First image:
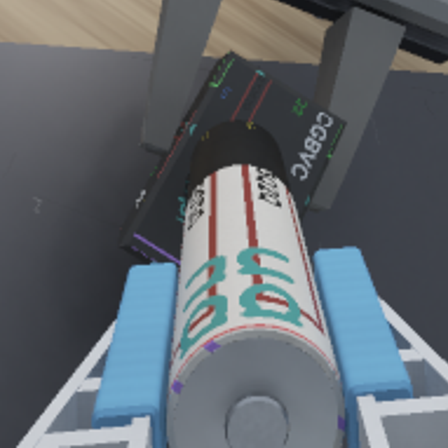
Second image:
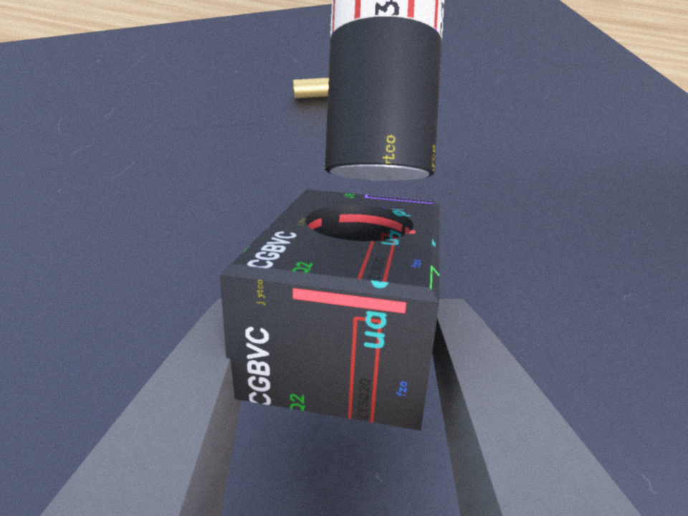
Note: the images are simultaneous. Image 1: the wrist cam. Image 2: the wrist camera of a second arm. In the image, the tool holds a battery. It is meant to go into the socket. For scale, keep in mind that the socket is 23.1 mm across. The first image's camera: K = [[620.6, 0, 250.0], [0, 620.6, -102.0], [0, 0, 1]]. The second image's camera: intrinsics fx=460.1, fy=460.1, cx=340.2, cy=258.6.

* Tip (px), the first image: [236, 165]
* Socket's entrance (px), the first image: [231, 192]
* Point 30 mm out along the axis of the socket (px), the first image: [256, 205]
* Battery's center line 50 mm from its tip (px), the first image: [247, 308]
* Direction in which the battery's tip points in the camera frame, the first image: [-0.05, 0.01, 1.00]
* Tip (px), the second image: [379, 174]
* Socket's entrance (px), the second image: [359, 221]
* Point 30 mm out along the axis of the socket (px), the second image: [368, 70]
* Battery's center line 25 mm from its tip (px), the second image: [385, 41]
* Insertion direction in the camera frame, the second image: [-0.04, 0.91, 0.41]
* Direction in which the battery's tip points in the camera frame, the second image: [-0.04, 1.00, 0.05]
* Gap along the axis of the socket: 1.18 cm
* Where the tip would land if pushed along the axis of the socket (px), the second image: [374, 231]
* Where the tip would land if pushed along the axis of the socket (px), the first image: [228, 163]
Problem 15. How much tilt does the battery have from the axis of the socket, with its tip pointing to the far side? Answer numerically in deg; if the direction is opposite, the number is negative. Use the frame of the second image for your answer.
-21
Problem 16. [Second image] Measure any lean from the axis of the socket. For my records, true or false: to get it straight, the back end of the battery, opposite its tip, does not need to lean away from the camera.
True
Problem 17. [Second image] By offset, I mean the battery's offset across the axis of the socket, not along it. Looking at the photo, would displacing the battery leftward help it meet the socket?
Yes
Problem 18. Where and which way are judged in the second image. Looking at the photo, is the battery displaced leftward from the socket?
No
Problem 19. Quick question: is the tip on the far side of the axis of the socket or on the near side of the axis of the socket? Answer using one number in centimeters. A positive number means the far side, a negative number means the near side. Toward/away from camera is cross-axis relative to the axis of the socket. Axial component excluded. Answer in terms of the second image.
-0.56
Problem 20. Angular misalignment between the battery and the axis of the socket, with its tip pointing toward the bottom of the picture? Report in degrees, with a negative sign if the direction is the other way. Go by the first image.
-20
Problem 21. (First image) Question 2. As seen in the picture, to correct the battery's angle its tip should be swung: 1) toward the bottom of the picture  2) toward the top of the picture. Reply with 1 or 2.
1
